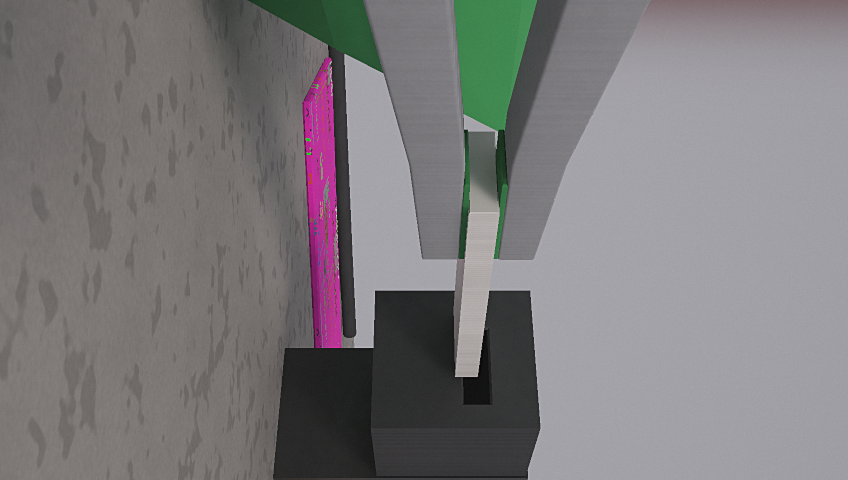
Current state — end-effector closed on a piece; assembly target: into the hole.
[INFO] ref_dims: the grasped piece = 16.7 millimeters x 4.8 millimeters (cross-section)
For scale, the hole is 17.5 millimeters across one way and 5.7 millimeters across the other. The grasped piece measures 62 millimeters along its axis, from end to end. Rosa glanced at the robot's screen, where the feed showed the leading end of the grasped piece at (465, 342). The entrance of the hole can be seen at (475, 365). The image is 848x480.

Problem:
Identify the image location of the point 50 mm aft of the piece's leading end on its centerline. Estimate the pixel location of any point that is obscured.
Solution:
(478, 212)
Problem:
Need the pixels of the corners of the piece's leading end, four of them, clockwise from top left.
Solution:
(453, 308), (475, 308), (477, 377), (455, 377)
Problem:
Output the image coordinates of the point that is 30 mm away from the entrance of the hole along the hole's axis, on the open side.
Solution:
(484, 298)
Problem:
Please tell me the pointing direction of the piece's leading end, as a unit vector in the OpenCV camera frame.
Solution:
[-0.01, 0.55, 0.84]
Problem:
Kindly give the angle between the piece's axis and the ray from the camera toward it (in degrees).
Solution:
26°
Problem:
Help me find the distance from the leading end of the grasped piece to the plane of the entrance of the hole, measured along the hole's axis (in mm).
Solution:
2.0 mm
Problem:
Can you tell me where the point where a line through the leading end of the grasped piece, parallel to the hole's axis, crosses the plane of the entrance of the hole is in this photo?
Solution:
(464, 346)
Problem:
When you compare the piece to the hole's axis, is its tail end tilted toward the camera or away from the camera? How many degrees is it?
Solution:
0°
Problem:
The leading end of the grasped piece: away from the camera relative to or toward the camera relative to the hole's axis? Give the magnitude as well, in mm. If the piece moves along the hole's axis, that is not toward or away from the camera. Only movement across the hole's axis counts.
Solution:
Away, 4.2 mm
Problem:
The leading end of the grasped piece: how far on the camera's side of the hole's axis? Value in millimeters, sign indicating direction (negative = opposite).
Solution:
-4.2
